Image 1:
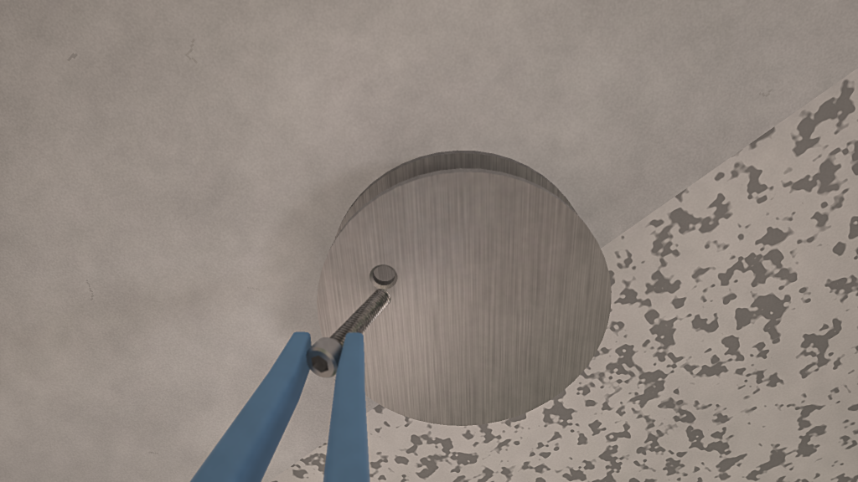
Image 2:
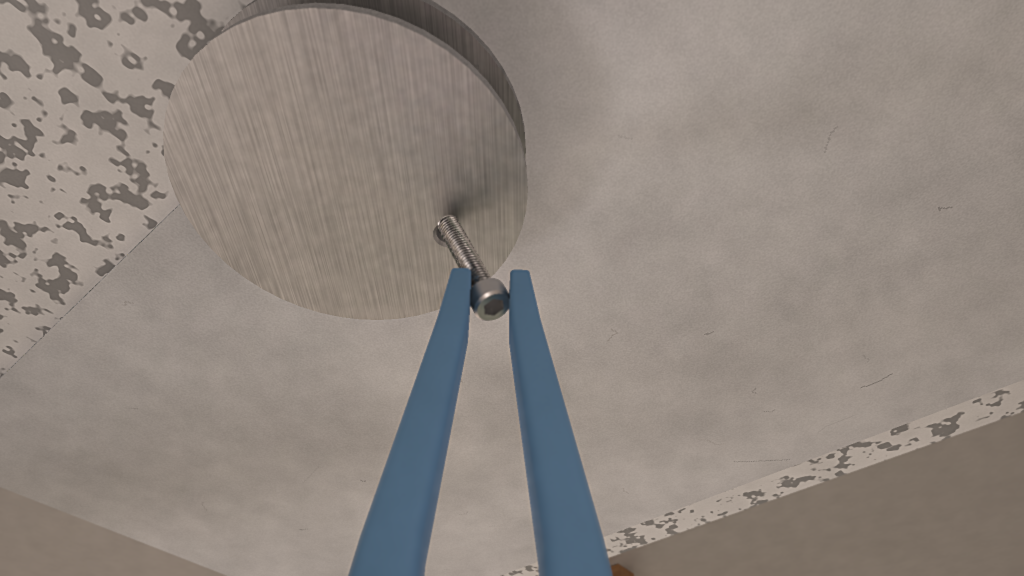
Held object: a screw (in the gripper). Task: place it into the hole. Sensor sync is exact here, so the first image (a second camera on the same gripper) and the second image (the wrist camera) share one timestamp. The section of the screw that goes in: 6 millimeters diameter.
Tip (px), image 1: (382, 296)
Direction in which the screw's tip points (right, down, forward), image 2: [-0.37, -0.61, 0.70]
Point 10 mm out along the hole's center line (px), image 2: (445, 257)
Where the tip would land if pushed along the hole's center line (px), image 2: (448, 218)
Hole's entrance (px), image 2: (448, 235)
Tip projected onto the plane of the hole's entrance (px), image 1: (383, 292)
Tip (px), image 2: (447, 223)
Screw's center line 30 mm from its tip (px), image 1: (332, 351)
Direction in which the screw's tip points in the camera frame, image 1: [0.37, -0.38, 0.85]
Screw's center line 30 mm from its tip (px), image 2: (485, 291)

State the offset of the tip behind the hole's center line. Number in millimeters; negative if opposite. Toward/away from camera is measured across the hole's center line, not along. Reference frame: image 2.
-5.6

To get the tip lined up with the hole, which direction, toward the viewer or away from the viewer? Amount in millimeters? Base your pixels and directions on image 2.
Away, 5.6 mm
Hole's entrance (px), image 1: (383, 277)

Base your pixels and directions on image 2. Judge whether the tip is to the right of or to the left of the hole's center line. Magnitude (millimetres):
Left, 0.6 mm

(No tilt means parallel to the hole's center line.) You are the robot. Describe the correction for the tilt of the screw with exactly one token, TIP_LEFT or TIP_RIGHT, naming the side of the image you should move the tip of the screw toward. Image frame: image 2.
TIP_RIGHT

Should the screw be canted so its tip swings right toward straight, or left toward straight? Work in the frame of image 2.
Right

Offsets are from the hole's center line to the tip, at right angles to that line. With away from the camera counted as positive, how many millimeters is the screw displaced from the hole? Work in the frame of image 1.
5.6 mm

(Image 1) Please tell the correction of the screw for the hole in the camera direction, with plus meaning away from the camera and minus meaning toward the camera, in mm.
-5.6 mm

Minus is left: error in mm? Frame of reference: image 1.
0.9 mm

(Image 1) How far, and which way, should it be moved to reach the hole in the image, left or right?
0.9 mm left
